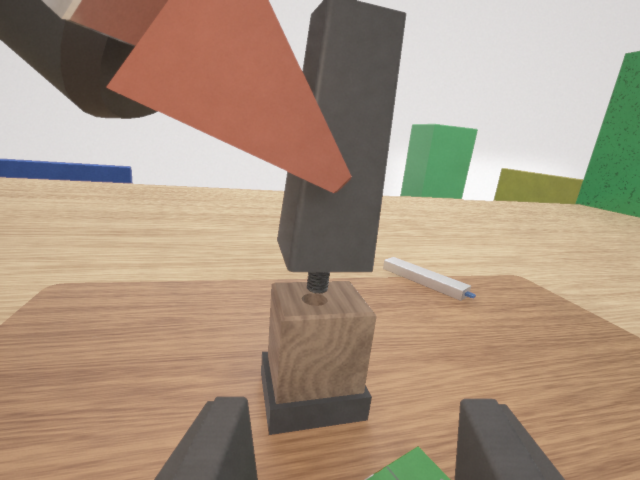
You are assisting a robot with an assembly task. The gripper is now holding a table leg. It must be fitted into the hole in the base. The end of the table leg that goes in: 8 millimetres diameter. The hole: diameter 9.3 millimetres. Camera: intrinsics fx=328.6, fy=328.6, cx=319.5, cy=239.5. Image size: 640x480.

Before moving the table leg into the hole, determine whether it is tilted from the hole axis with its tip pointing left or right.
Left
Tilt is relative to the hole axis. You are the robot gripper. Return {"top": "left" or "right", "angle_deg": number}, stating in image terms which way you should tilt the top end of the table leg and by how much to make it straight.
{"top": "left", "angle_deg": 2}
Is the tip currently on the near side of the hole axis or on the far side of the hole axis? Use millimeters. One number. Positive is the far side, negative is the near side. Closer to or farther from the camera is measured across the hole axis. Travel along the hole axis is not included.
0.5
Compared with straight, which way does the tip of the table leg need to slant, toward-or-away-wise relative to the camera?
Toward the camera
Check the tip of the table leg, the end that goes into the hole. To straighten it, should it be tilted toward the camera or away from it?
Toward the camera
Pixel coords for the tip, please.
[316, 288]
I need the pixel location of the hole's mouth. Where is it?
[314, 299]
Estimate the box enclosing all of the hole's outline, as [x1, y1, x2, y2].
[301, 293, 327, 305]
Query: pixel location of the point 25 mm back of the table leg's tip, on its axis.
[326, 222]
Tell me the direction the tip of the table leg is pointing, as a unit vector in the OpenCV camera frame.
[-0.13, 0.93, 0.35]
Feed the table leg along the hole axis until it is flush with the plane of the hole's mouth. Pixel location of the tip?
[315, 298]
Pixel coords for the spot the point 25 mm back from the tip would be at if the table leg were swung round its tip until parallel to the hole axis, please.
[323, 221]
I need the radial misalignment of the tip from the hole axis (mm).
0.7
